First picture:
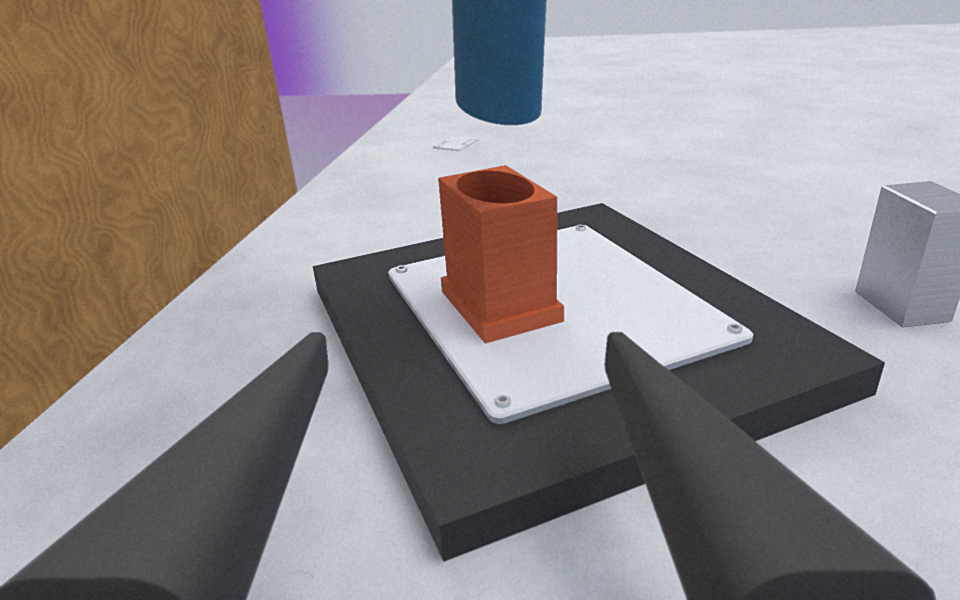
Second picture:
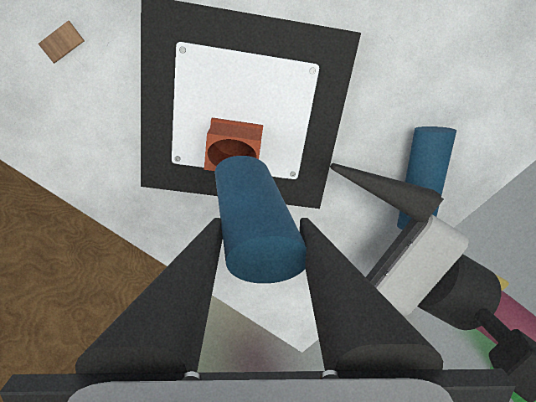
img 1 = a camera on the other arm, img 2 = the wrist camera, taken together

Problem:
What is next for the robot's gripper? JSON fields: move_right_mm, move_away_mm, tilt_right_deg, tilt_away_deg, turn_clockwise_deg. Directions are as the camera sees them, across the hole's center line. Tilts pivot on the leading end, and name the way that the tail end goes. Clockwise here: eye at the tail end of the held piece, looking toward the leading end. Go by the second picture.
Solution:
{"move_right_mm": -8.9, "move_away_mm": -1.3, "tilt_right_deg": -9, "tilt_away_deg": -1, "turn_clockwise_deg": 2}
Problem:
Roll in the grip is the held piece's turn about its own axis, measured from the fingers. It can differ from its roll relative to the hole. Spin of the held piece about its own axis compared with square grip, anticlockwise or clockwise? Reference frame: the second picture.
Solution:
Clockwise
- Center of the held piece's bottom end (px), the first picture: (497, 103)
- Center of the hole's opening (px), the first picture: (494, 185)
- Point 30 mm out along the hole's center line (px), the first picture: (490, 99)
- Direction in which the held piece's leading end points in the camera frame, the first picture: [0.01, 0.79, 0.61]
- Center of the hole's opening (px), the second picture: (232, 155)
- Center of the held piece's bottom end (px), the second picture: (242, 172)
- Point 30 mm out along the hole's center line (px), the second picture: (229, 168)
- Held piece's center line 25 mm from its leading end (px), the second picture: (246, 188)
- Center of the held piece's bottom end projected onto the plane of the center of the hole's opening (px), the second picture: (243, 159)
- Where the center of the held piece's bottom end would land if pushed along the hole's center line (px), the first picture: (501, 194)
